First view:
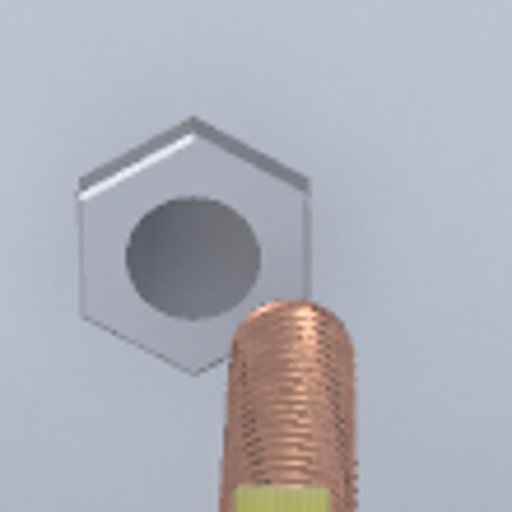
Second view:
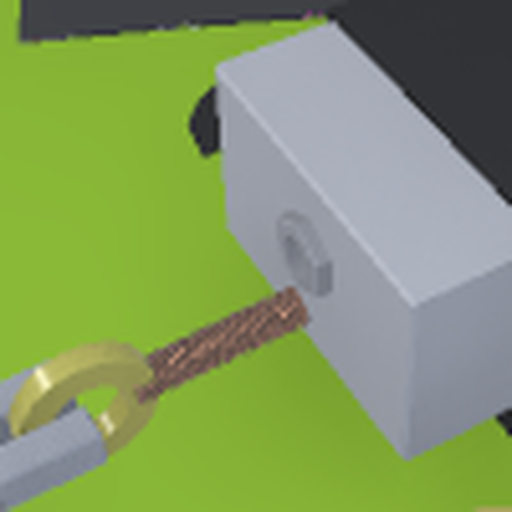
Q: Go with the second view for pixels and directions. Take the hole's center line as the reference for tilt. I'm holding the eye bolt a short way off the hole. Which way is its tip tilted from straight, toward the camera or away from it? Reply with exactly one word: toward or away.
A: toward

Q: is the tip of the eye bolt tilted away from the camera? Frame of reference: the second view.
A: no

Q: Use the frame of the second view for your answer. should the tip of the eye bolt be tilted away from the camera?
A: yes

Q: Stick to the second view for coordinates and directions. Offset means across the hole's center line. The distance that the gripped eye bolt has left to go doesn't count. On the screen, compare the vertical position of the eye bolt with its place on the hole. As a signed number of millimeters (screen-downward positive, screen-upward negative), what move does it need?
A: -8 mm

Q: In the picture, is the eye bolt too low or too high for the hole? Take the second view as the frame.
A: It's too low in the picture.

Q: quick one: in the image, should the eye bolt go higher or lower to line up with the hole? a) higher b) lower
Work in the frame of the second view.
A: a
